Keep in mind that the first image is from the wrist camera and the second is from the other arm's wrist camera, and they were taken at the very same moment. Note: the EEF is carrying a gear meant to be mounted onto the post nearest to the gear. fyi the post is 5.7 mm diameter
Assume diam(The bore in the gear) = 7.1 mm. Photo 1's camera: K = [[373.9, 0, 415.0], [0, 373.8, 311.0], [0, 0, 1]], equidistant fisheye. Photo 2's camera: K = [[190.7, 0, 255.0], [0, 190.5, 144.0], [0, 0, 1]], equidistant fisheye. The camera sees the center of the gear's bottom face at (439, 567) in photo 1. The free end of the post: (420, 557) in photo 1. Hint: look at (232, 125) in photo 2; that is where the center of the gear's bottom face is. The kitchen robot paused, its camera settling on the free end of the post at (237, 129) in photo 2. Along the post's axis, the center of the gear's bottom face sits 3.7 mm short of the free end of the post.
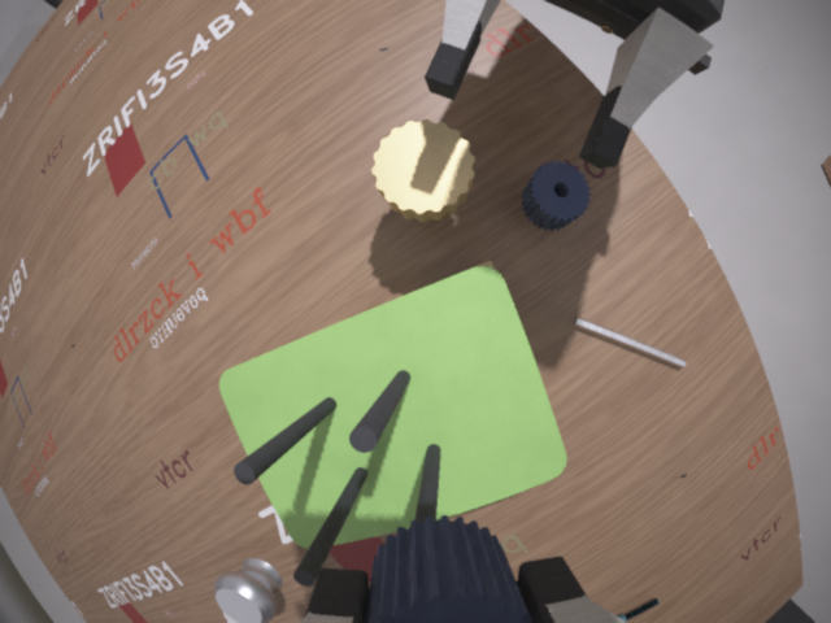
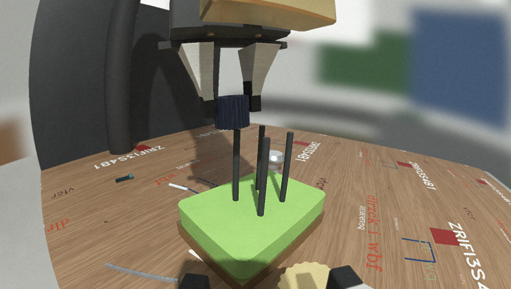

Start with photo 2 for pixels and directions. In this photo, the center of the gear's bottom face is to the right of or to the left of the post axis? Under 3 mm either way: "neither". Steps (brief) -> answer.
Leading end at (232, 125), post at (237, 129)
Gap along the axis ≈ 3.7 mm
Pushed straight on, it lands at (232, 130)
Its miss has a component of 4.9 px to the left
Scale that way ≈ 1.23 px/mm
Offset = 4.9 / 1.23 = 4.0 mm
So: Left
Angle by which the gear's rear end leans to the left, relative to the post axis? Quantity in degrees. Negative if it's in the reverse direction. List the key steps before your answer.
Leading end at (232, 125)
20 mm back along its center line: (230, 100)
If it were straight, that would be at (233, 100)
The difference has a component of 2.6 px to the left
At about 1.28 px/mm, that's 2.6 / 1.28 = 2.0 mm
Its rear end leans asin(2.0 / 20) = 6° that way, so its leading end points to the right
So: 6
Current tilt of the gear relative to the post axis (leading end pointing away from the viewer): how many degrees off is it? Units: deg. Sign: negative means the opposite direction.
2
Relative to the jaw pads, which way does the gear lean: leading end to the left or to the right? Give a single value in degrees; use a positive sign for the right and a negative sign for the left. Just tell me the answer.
0
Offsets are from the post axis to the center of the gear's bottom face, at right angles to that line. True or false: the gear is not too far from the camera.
True
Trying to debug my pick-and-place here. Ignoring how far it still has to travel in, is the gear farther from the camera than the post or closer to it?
Closer
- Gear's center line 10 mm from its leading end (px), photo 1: (443, 597)
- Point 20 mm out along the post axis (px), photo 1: (411, 620)
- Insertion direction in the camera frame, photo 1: [0.09, -0.02, 1.00]
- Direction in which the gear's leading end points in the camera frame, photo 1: [-0.02, -0.01, 1.00]
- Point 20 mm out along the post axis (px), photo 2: (238, 105)
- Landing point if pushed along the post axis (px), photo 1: (439, 557)
